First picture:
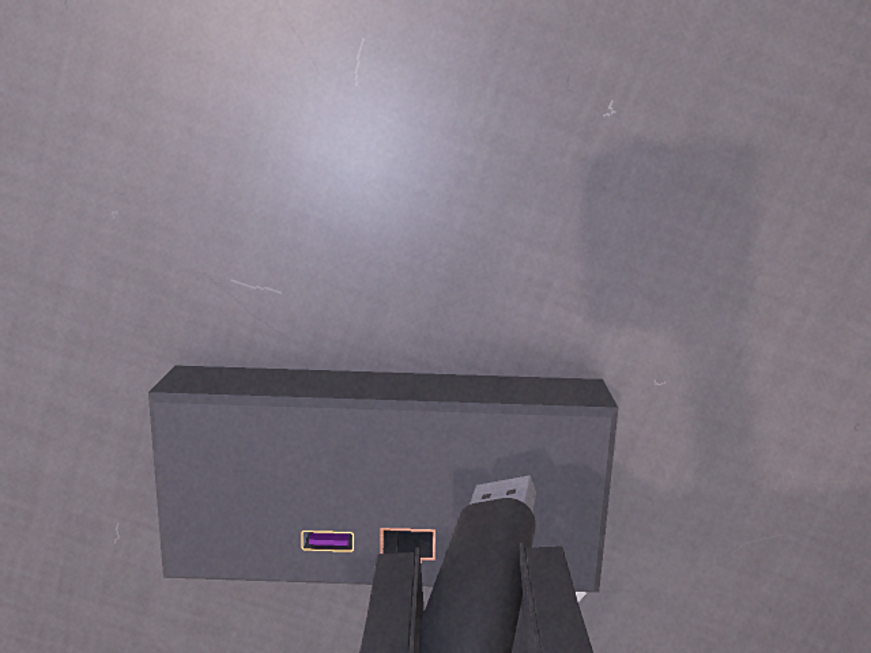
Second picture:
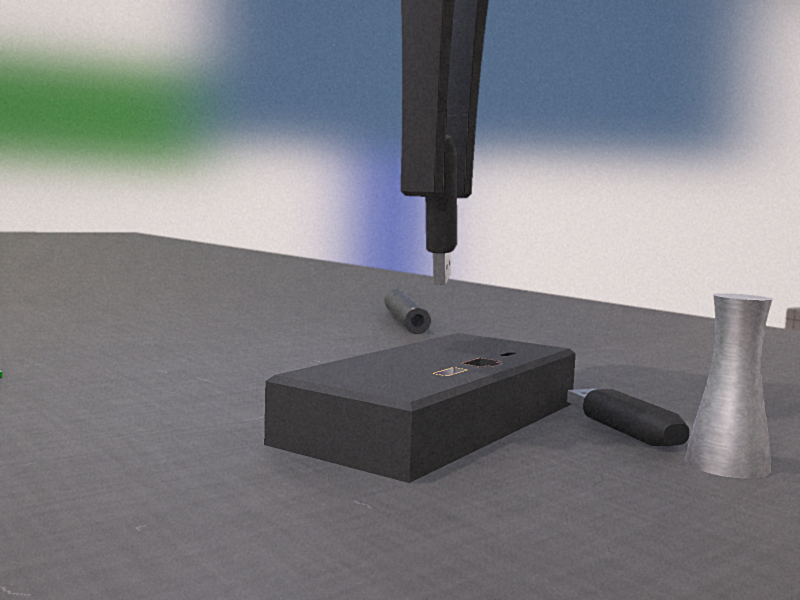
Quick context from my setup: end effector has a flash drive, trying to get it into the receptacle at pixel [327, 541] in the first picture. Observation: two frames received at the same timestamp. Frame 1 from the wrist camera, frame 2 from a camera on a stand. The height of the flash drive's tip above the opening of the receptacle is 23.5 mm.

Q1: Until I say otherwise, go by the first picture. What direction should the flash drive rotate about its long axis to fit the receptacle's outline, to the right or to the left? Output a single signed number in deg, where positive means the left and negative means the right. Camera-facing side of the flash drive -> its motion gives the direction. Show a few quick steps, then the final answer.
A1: Across its tip, its midline runs from [479, 493] to [533, 484]
Matched to the receptacle, that would run from [477, 485] to [534, 493]
So it's rolled about 21° to the left
So: -21
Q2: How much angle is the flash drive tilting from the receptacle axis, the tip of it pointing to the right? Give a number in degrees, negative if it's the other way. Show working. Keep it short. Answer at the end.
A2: Tip at [506, 489]
30 mm back along its center line: [480, 580]
If it were straight, that would be at [519, 574]
The difference has a component of 36.4 px to the left
At about 5.81 px/mm, that's 36.4 / 5.81 = 6.3 mm
Its rear end leans asin(6.3 / 30) = 12° that way, so its tip points to the right
So: 12
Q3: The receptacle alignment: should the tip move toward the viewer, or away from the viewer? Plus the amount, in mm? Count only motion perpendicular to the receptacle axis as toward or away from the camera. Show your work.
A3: The first picture: tip at [506, 489], receptacle at [327, 541]
The second picture: tip at [442, 279], receptacle at [450, 371]
Let g be the gap along the axis, d the offset away from the first picture's camera, and s the offset to the right in the first picture
s ≈ 39.1 mm
In the first picture it looks -18.6 mm out along the axis: 0.54 g + 0.82 d - 0.15 s = -18.6
In the second picture it looks 33.1 mm out along the axis: 0.98 g - 0.11 d + 0.17 s = 33.1
Solving: g = 23.5 mm, d = -31.0 mm
So: away, 31.0 mm
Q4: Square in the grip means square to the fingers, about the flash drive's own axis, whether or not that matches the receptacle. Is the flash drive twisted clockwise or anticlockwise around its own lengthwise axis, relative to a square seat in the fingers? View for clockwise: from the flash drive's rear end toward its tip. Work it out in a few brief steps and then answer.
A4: Across its tip, its midline runs from [479, 493] to [533, 484]
Square in the fingers, that would run from [477, 487] to [535, 491]
So it's rolled about 16° anticlockwise
So: anticlockwise
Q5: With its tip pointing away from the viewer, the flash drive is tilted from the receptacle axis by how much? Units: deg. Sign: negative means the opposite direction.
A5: -5
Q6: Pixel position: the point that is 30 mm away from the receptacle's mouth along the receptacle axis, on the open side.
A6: [306, 619]
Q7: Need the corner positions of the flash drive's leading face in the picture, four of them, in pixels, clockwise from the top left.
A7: [475, 484], [530, 474], [536, 493], [482, 503]
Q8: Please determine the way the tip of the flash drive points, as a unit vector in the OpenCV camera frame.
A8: [0.23, -0.33, 0.91]
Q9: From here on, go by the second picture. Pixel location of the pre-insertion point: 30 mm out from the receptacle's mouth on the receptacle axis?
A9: [455, 274]
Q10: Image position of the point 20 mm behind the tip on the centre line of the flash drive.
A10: [441, 226]
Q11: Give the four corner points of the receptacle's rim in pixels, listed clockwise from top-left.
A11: [433, 373], [453, 367], [467, 369], [447, 376]
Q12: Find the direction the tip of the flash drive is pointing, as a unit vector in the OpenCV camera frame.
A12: [0.03, 0.94, 0.33]
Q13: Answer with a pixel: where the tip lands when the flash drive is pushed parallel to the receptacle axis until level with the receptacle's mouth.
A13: [439, 343]
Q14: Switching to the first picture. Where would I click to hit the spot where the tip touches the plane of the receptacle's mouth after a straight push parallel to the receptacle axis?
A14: [498, 441]
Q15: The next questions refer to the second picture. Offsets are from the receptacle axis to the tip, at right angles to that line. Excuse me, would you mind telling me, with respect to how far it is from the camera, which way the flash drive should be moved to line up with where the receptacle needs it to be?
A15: Nearer the camera
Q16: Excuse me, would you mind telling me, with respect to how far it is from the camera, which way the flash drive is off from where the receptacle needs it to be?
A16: Too far from the camera
